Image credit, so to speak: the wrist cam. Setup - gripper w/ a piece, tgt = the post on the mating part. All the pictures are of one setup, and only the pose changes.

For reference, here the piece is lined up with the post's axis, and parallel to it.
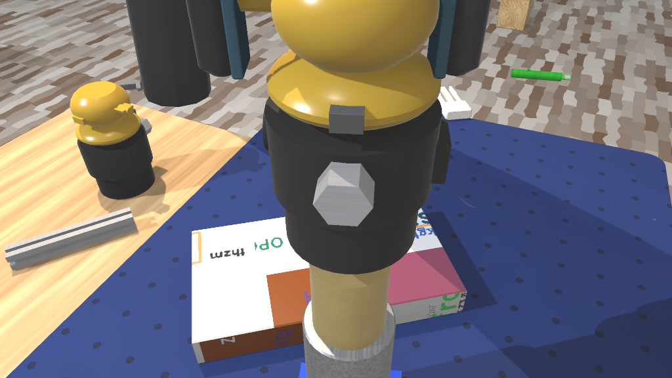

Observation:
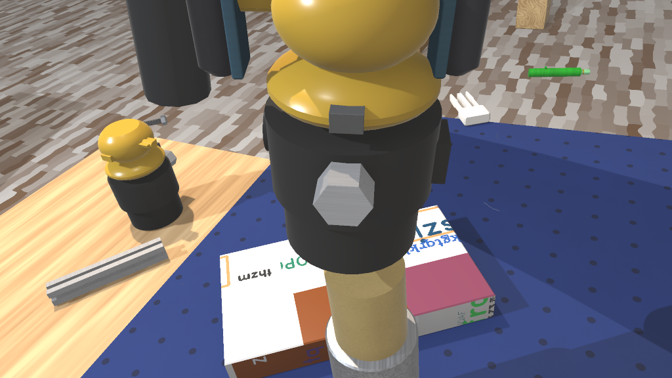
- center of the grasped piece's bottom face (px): x=350, y=226

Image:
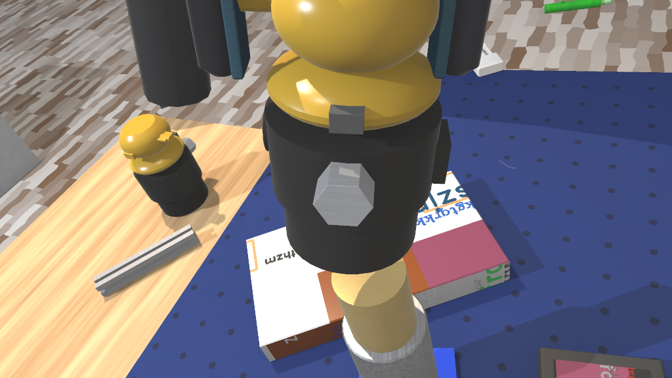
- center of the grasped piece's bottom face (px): x=350, y=226

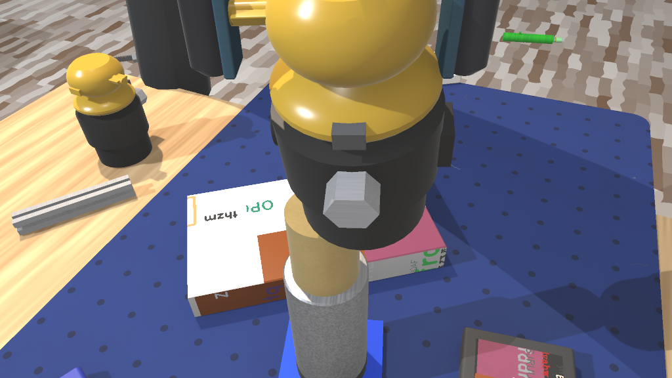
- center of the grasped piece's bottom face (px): x=363, y=198

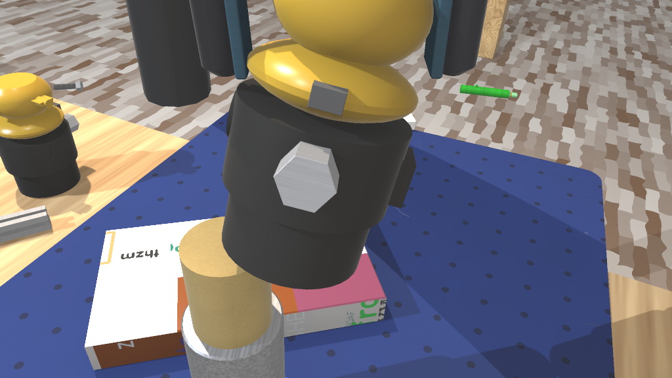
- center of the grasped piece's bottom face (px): x=291, y=245

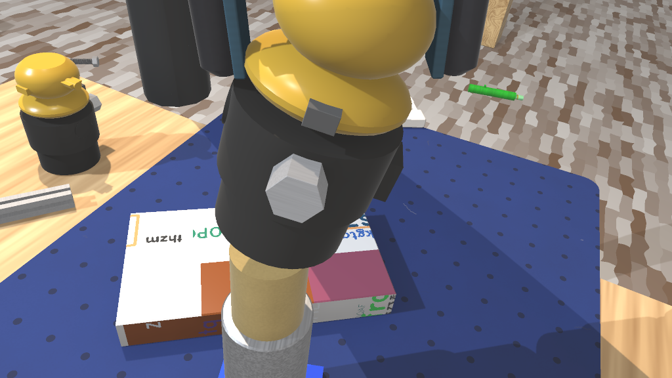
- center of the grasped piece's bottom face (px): x=280, y=218

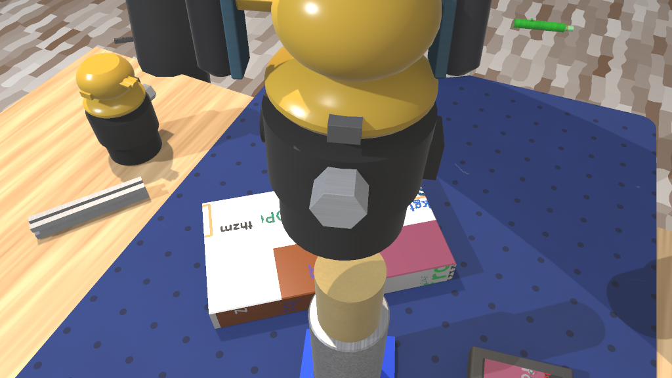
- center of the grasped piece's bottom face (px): x=342, y=209

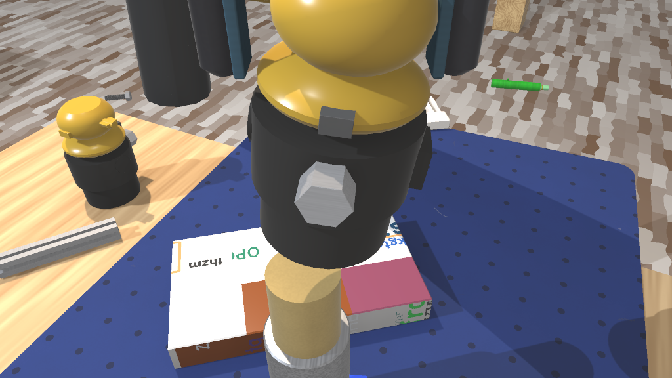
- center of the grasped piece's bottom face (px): x=324, y=219
